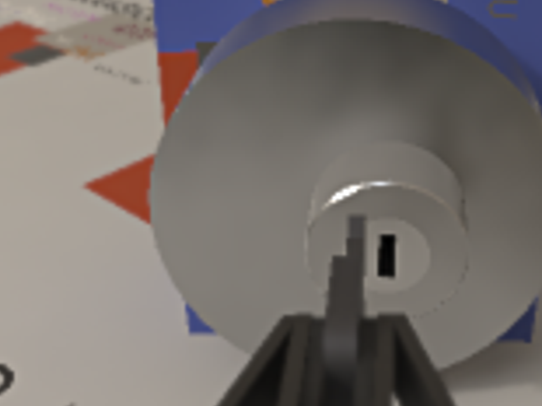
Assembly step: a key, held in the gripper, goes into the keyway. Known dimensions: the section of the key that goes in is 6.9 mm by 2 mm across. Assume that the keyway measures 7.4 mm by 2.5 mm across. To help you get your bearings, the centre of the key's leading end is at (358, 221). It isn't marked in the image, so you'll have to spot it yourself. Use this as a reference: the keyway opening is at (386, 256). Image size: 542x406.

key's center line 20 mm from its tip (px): (351, 311)
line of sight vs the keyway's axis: 32 degrees
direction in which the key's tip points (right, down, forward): [0.00, -0.60, 0.80]
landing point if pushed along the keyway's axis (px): (361, 184)
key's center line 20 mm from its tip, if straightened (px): (351, 311)
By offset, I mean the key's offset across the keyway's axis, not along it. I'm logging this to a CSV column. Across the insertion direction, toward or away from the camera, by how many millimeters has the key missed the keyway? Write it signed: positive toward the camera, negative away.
11.8
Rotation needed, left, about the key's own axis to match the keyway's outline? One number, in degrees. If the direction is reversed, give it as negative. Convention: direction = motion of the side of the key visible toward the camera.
-2
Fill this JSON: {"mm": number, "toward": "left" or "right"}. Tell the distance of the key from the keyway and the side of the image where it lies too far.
{"mm": 4.2, "toward": "left"}
